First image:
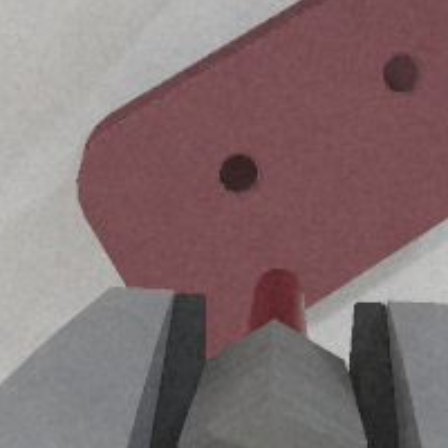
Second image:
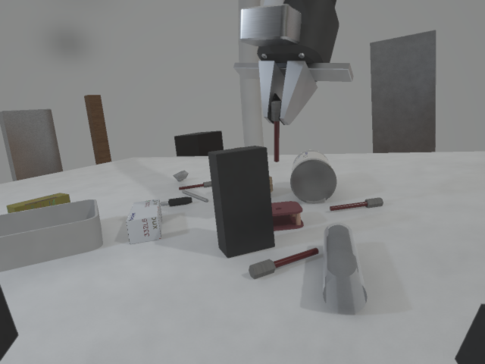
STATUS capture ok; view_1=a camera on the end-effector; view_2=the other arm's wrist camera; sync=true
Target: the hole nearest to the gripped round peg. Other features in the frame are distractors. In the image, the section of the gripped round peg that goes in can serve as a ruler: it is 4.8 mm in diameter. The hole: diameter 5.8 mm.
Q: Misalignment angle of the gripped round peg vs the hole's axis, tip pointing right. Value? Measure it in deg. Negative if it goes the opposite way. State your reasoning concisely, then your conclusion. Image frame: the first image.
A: Tip at (278, 293)
30 mm back along its center line: (276, 365)
If it were straight, that would be at (345, 440)
The difference has a component of 67.1 px left
At about 14.31 px/mm, that's 67.1 / 14.31 = 4.7 mm
Its rear end leans asin(4.7 / 30) = 9° that way, so its tip points right
So: 9
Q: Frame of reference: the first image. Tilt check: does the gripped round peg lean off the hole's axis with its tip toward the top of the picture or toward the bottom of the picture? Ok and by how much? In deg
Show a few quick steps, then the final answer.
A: Tip at (278, 293)
30 mm back along its center line: (276, 365)
If it were straight, that would be at (345, 440)
The difference has a component of 74.3 px toward the top of the picture
At about 14.56 px/mm, that's 74.3 / 14.56 = 5.1 mm
Its rear end leans asin(5.1 / 30) = 10° that way, so its tip points toward the bottom of the picture
So: 10° down
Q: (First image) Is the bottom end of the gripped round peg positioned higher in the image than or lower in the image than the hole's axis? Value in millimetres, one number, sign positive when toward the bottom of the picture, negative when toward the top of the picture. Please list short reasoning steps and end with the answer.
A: Tip at (278, 293), hole at (239, 175)
Gap along the axis ≈ 45.4 mm
Pushed straight in, it lands at (230, 187)
Its miss has a component of 12.1 px toward the bottom of the picture
Scale that way ≈ 6.88 px/mm
Offset = 12.1 / 6.88 = 1.8 mm
So: 1.8
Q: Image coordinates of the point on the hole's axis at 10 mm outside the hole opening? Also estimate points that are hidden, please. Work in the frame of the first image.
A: (248, 191)
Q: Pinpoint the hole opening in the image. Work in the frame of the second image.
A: (278, 208)
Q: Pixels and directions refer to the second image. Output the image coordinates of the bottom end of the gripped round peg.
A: (276, 161)
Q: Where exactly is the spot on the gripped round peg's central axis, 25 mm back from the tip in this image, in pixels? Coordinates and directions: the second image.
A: (276, 135)
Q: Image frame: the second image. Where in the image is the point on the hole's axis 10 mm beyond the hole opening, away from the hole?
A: (277, 198)
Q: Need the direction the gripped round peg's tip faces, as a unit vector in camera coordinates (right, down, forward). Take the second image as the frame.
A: [0.05, 0.92, 0.39]
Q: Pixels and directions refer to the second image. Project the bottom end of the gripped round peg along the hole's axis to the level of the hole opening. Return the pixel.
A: (280, 208)
